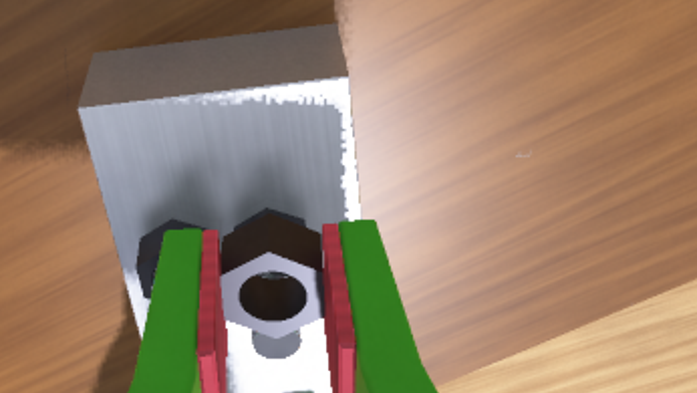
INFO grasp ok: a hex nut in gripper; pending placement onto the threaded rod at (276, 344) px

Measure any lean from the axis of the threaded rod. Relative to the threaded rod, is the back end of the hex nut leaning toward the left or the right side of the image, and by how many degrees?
Toward the left side, 3 degrees

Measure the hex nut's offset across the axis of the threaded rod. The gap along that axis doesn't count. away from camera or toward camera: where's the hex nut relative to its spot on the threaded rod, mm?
toward camera, 33 mm

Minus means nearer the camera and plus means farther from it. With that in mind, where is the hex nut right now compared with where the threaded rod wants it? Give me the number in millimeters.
-33 mm

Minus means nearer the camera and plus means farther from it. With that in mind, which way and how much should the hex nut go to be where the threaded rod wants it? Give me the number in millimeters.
+33 mm
